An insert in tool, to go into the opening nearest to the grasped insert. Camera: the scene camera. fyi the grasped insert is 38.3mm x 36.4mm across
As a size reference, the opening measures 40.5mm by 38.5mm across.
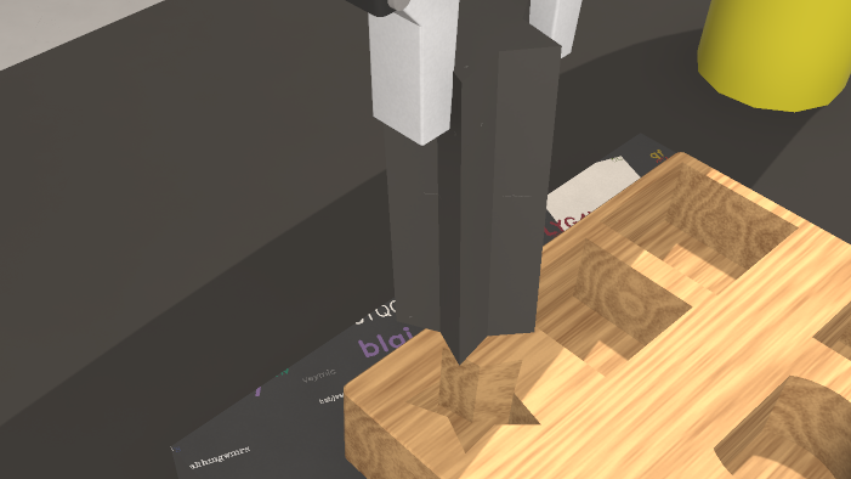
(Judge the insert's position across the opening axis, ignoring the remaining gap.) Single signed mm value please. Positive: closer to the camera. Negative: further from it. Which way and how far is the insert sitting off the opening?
-6.1

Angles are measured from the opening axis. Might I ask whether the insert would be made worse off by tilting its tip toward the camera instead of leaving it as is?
No

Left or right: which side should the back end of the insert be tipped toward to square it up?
Right

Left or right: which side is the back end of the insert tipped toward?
Left

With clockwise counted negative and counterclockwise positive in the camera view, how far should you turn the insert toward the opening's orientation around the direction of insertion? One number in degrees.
-2°

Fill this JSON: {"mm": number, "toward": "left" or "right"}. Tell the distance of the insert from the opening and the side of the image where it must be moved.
{"mm": 5.5, "toward": "right"}

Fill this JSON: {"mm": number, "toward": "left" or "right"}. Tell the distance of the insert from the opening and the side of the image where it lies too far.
{"mm": 5.5, "toward": "left"}
